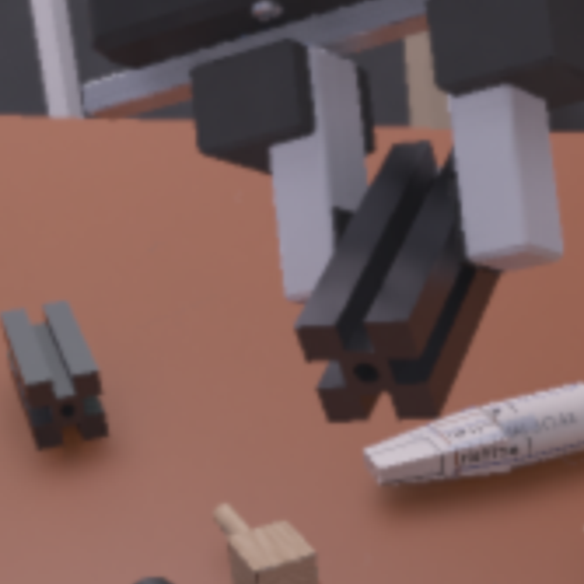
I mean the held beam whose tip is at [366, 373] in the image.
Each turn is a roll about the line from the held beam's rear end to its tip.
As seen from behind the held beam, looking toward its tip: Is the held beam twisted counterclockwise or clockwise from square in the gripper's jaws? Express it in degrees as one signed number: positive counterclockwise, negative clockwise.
+9

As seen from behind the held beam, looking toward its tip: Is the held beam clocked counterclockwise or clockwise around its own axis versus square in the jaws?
Counterclockwise
